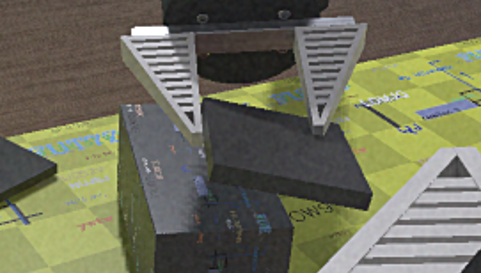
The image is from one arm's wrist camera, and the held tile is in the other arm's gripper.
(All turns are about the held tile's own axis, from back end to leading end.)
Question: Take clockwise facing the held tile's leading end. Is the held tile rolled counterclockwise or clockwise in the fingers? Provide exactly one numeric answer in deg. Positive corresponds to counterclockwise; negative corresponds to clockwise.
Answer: -16

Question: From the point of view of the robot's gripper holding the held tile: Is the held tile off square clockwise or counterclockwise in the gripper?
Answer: Counterclockwise

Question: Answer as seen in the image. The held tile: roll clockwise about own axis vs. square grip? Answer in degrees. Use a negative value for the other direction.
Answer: 16

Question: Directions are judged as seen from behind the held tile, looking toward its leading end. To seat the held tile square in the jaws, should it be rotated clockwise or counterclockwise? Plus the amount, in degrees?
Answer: Clockwise, 16 deg
